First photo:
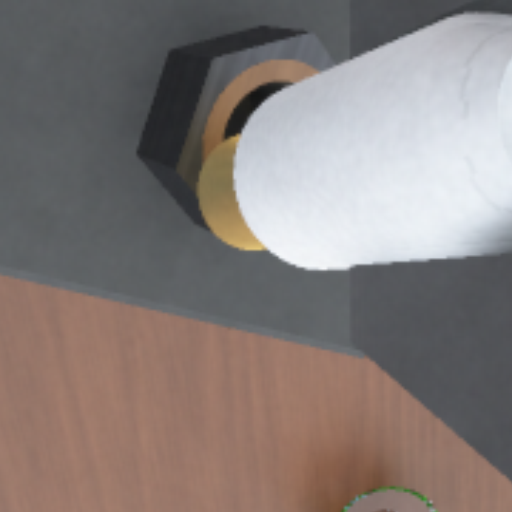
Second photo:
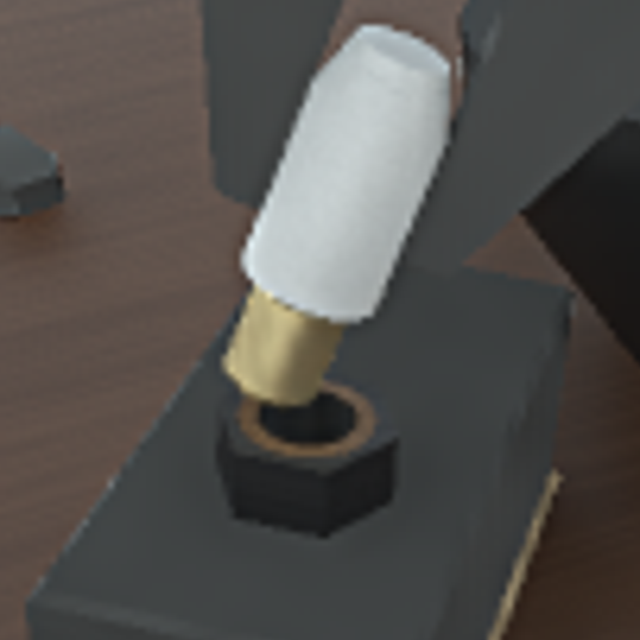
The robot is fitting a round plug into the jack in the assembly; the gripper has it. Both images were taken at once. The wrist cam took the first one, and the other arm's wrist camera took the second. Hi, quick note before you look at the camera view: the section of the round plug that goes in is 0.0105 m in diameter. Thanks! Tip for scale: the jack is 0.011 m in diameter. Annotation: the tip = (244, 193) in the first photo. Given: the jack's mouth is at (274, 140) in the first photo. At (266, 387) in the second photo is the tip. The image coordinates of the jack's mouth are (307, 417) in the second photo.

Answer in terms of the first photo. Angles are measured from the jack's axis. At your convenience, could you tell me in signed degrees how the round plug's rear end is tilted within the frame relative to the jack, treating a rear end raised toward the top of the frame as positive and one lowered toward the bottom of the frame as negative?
+15°
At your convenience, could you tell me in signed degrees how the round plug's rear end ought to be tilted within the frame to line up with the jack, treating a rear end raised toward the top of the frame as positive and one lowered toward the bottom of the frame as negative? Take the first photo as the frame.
-15°
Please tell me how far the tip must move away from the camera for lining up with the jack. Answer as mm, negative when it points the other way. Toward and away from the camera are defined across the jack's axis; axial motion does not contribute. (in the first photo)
1.8
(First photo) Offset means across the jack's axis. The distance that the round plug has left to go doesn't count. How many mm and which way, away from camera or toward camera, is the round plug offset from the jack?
1.8 mm toward the camera.
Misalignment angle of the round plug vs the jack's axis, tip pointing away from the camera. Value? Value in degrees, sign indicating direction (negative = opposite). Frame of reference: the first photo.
10
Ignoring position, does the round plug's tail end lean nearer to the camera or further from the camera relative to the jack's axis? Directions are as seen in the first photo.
Nearer
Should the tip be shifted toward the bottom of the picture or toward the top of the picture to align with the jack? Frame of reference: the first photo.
Up
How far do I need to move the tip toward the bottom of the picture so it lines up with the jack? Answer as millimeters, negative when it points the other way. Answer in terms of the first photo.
-5.4
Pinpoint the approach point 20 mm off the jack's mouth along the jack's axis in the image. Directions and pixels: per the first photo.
(412, 182)
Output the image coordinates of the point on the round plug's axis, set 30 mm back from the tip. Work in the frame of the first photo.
(443, 146)
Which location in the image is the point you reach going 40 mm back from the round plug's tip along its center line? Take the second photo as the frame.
(399, 63)
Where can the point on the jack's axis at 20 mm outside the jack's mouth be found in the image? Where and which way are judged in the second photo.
(314, 258)
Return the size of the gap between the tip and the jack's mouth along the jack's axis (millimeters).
1.3 mm
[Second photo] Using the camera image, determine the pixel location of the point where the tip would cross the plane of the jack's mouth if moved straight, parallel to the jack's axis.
(266, 397)
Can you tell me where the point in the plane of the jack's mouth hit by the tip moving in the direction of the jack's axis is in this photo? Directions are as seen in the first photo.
(237, 191)
